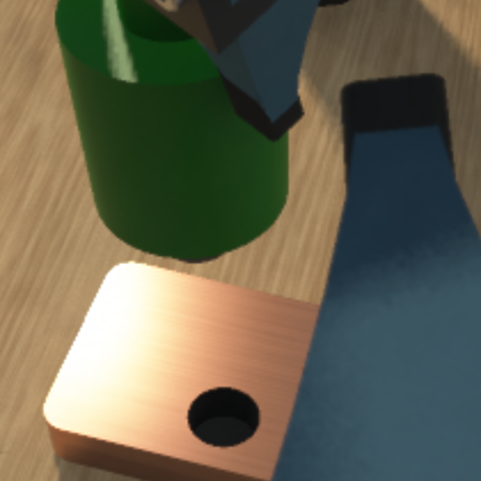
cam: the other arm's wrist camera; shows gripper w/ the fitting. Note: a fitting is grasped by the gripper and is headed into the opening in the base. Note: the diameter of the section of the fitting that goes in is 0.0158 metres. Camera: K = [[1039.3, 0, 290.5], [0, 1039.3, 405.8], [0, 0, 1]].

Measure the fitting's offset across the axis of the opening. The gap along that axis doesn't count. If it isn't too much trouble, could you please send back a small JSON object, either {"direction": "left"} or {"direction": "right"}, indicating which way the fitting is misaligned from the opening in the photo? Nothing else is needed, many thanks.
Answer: {"direction": "left"}
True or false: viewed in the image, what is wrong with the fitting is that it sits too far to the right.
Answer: False
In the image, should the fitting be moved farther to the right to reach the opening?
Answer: Yes
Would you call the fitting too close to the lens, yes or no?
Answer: No
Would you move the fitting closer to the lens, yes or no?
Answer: Yes
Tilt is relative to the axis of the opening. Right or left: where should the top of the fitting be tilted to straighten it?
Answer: right
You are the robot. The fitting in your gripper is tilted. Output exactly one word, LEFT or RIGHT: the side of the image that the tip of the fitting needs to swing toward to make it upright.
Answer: LEFT
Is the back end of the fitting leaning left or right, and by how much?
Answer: Left, 3°
